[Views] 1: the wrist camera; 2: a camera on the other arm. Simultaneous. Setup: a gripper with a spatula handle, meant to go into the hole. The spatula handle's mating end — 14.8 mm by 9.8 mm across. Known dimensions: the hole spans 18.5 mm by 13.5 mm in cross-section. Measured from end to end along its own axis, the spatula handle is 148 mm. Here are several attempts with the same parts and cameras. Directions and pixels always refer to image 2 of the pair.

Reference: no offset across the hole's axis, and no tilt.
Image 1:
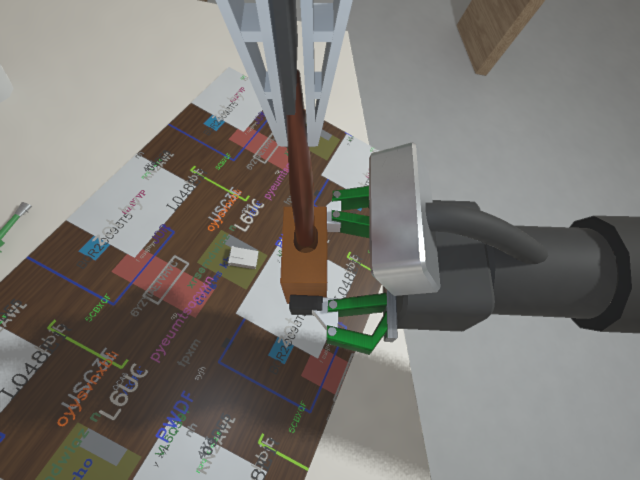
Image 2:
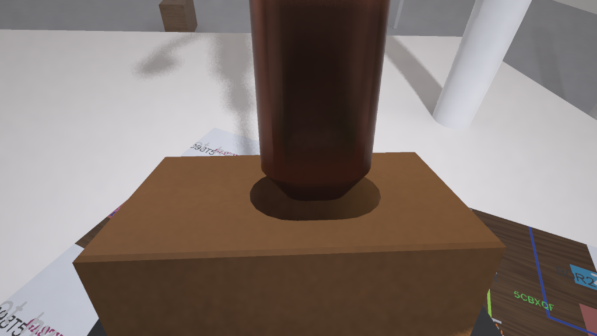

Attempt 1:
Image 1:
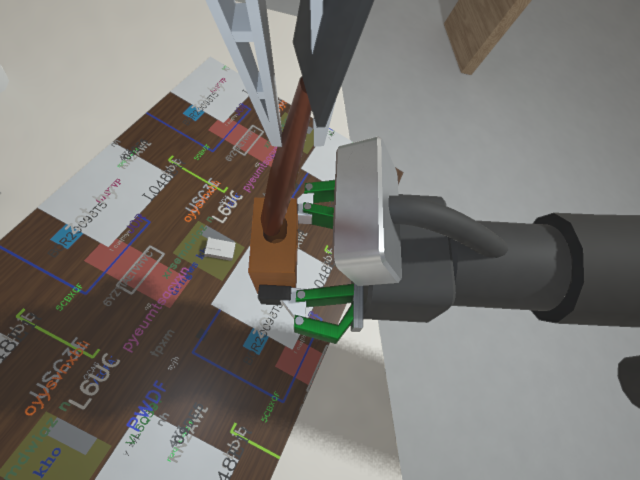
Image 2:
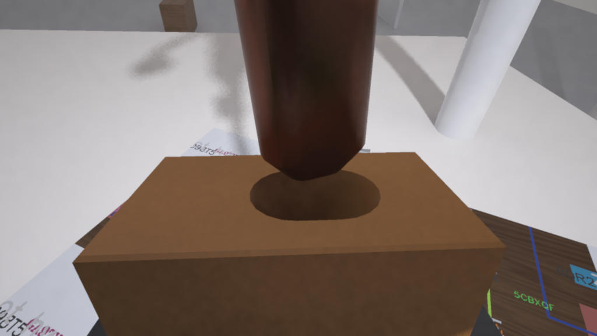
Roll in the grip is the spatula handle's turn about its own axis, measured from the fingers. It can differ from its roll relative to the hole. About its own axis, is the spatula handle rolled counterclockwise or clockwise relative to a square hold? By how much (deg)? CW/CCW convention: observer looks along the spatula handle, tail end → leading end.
14° counterclockwise
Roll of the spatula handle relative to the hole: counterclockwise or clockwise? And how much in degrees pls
15° counterclockwise
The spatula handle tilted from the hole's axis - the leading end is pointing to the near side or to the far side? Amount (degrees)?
11° to the far side
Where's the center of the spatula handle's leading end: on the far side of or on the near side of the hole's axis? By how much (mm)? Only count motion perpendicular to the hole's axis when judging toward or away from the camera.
2.8 mm to the far side
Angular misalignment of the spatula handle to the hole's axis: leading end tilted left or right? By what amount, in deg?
2° right
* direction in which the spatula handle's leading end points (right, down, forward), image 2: [0.05, 0.79, 0.61]
